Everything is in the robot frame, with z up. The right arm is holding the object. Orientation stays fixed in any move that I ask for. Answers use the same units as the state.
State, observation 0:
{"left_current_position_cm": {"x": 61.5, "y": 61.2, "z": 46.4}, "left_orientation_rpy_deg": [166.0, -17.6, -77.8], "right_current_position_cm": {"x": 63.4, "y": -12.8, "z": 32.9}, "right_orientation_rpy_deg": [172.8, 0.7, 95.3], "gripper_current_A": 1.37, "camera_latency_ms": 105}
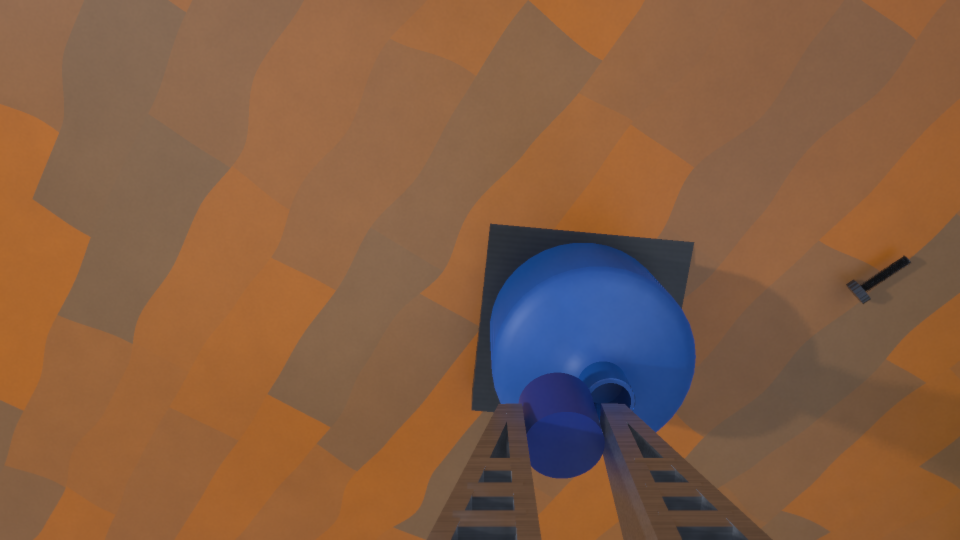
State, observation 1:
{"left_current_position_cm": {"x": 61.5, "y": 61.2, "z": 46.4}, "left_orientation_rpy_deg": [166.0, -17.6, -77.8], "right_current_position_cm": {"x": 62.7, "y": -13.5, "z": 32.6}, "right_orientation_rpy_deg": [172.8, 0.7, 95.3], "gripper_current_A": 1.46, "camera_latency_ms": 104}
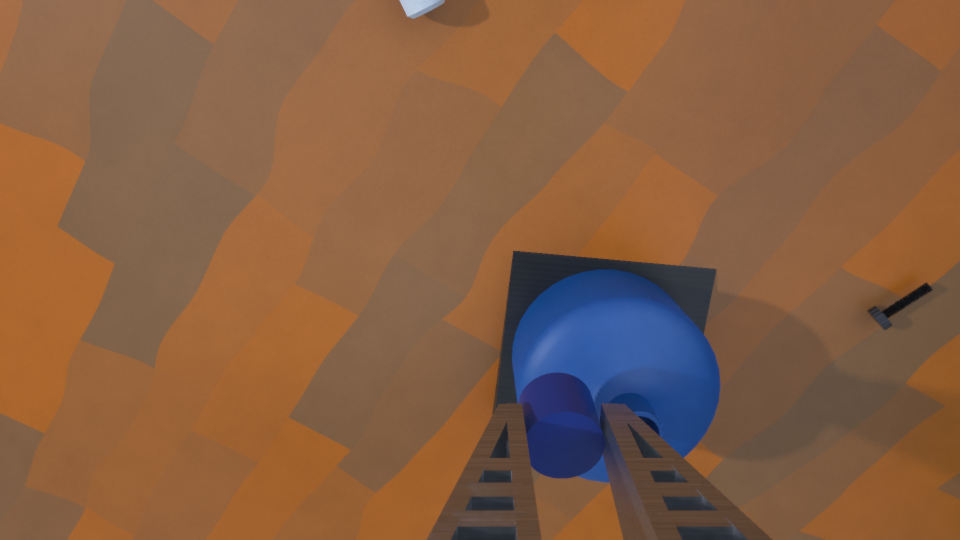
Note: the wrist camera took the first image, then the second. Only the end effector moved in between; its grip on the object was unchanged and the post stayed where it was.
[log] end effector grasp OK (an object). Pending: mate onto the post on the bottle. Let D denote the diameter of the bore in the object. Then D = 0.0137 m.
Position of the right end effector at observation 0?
{"x": 63.4, "y": -12.8, "z": 32.9}
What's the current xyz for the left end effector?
{"x": 61.5, "y": 61.2, "z": 46.4}
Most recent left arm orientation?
[166.0, -17.6, -77.8]
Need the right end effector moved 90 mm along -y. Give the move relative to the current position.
{"x": 0.0, "y": -9.0, "z": 0.0}
